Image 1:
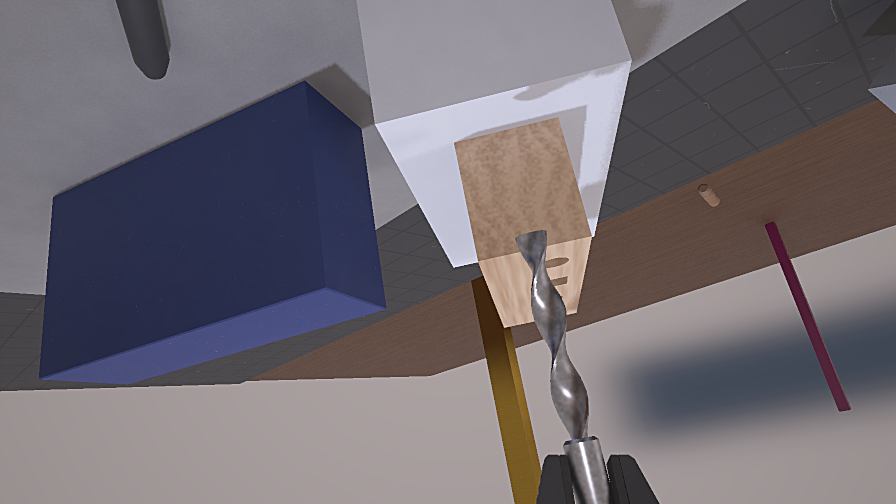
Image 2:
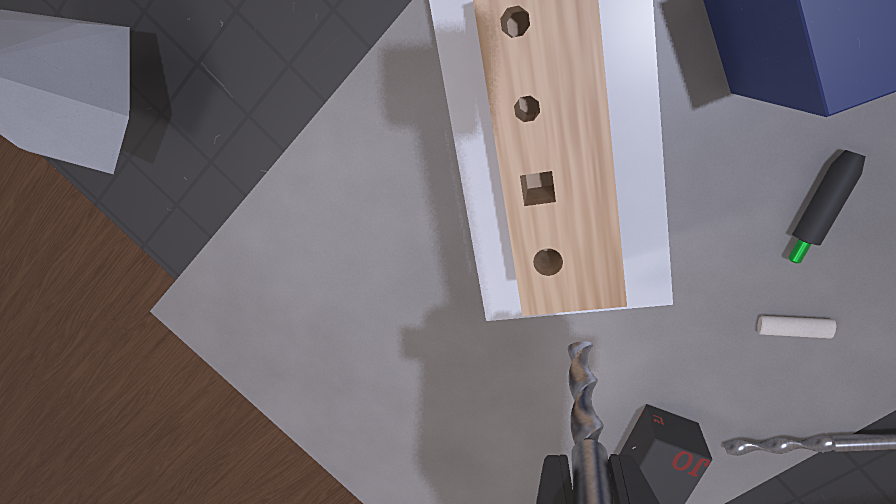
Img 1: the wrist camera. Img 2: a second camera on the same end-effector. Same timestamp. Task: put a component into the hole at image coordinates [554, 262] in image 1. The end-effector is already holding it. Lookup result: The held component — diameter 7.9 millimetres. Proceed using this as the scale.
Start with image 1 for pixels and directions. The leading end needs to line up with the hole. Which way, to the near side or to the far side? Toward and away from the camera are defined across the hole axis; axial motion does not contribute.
Far side
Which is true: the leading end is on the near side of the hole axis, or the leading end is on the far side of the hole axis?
Near side
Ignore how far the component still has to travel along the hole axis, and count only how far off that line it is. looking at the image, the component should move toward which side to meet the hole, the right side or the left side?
the right side
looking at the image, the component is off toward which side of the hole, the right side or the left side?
the left side
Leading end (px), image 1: (530, 234)
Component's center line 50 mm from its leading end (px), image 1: (581, 446)
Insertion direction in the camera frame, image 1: [-0.17, -0.92, 0.34]
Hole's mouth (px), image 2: (548, 262)
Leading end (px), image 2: (580, 346)
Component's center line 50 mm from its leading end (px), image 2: (589, 456)
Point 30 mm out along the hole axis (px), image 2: (546, 305)
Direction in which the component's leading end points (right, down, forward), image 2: [0.18, -0.33, 0.93]
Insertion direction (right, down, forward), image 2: [0.18, -0.33, 0.93]
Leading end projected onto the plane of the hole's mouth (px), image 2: (580, 346)
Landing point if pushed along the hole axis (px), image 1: (530, 234)
